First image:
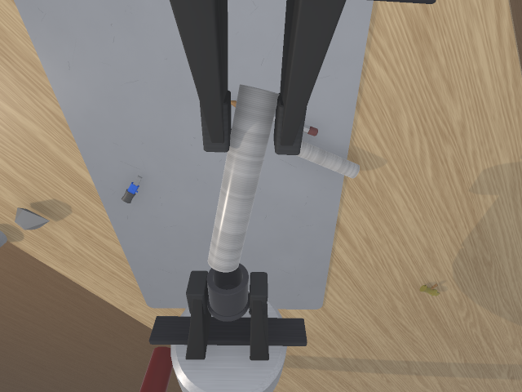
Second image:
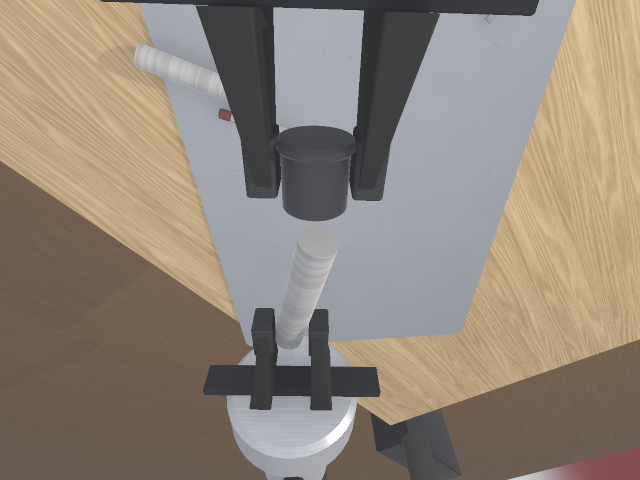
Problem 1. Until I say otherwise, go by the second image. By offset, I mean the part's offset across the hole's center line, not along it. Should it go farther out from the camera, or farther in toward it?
Farther out from the camera, 1.6 mm.
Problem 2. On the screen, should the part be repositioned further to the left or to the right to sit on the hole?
It should be repositioned further to the left.
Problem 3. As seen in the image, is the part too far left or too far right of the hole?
Too far right
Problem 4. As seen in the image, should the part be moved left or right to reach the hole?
Left
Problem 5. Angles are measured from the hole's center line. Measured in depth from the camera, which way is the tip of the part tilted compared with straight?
Toward the camera
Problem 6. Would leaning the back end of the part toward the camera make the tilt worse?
No
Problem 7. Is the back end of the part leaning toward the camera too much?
No
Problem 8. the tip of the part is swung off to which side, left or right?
right
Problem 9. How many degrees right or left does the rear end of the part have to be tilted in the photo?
10° right.
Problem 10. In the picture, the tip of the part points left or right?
right
